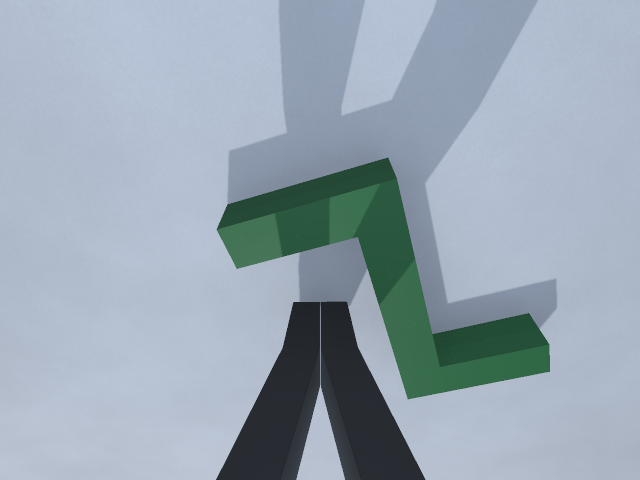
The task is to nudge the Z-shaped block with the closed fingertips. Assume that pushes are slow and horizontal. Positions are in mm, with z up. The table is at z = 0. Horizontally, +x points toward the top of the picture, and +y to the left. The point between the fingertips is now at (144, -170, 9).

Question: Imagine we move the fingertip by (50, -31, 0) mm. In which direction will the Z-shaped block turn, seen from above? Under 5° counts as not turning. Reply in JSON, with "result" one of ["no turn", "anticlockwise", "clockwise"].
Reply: {"result": "clockwise"}
